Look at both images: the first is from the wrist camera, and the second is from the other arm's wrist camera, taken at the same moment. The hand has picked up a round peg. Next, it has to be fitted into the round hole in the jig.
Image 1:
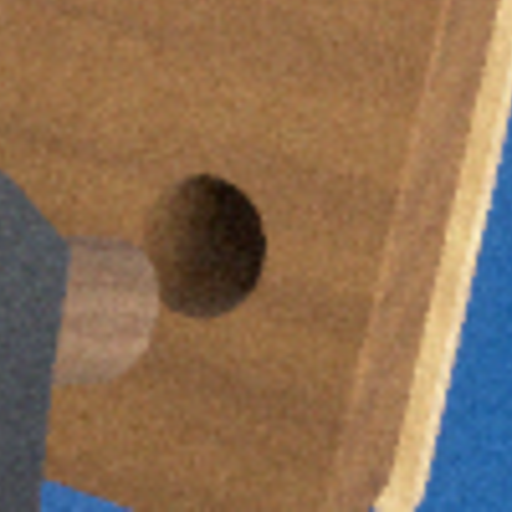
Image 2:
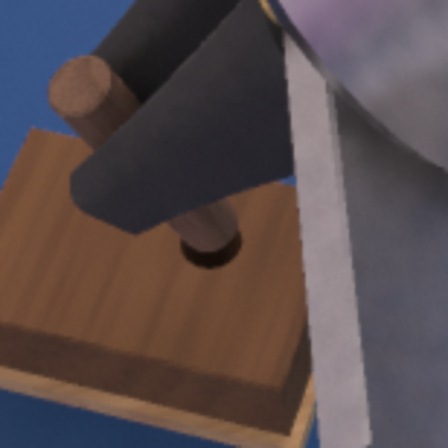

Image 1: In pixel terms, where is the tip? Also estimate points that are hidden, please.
(105, 309)
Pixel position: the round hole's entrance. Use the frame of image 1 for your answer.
(202, 246)
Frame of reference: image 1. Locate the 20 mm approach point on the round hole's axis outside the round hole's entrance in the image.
(64, 340)
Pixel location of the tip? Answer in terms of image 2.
(212, 226)
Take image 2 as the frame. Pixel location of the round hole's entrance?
(211, 242)
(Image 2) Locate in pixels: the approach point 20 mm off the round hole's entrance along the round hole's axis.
(192, 164)
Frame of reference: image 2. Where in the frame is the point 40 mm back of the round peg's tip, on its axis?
(78, 86)
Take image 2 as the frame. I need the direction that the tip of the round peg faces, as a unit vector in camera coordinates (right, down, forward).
[0.26, 0.35, 0.90]
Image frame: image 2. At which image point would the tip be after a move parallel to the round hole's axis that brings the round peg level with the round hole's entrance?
(220, 258)
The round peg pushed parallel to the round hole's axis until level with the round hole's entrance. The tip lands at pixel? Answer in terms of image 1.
(162, 270)
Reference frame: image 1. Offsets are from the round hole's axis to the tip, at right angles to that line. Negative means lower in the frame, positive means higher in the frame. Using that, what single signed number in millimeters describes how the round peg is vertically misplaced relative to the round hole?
-2 mm
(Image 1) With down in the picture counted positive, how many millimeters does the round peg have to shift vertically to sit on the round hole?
-2 mm
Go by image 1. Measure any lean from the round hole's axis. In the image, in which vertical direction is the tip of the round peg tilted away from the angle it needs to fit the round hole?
Down
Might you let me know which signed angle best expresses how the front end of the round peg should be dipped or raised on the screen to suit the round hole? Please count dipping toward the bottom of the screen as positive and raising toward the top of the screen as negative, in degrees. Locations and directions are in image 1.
-15°
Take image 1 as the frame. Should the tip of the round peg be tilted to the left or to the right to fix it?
The tip should be tilted to the left.
